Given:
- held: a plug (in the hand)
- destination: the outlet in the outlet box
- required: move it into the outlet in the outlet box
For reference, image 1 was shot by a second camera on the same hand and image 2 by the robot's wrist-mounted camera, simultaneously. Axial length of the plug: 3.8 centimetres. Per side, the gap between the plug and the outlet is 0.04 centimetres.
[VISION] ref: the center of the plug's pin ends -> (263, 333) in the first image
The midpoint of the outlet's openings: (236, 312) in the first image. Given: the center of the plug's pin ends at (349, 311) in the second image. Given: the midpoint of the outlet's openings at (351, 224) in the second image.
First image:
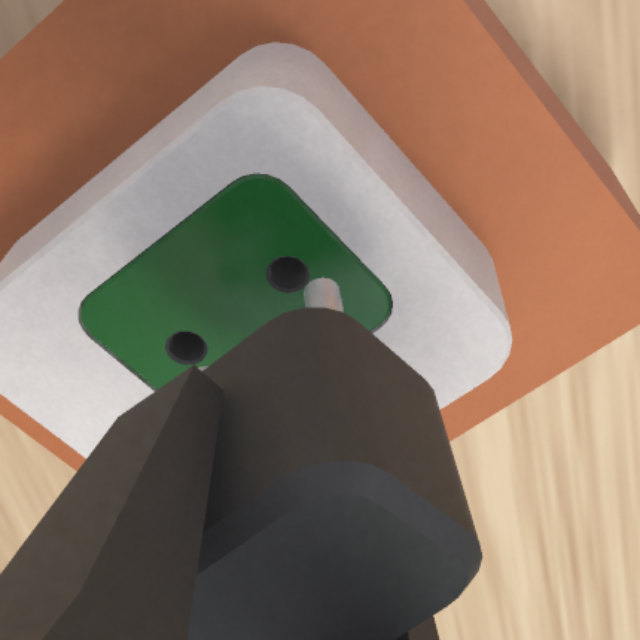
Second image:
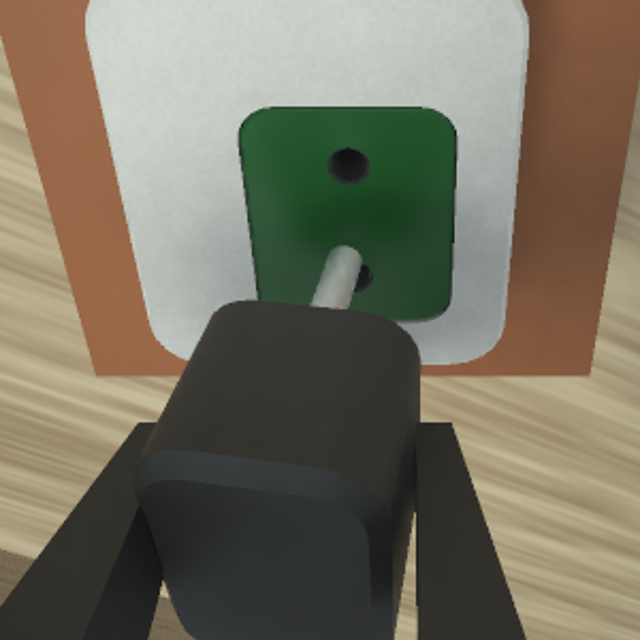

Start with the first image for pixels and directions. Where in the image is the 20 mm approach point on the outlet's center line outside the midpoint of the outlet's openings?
(213, 409)
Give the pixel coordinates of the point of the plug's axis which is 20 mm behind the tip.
(271, 458)
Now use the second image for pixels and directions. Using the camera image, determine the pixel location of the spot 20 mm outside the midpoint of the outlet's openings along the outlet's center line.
(341, 314)
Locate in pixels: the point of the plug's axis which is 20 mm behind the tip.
(313, 430)
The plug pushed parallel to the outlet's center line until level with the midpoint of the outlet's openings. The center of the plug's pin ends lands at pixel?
(354, 262)
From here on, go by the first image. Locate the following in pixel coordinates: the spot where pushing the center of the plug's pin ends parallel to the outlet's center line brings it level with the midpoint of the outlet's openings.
(271, 284)
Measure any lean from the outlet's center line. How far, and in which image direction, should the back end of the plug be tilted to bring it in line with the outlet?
9° to the left
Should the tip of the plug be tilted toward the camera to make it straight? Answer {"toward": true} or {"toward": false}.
{"toward": false}
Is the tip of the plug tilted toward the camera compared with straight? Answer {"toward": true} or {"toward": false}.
{"toward": true}
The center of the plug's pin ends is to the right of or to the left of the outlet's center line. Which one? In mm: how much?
4 mm right
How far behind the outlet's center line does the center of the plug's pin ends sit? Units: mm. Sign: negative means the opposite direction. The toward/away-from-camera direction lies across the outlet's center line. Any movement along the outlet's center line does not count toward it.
-5
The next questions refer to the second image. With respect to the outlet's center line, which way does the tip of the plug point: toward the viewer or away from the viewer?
Toward
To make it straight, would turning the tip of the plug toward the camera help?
No
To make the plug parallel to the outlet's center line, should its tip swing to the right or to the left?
Left
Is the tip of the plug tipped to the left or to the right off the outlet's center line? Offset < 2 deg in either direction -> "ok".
Right
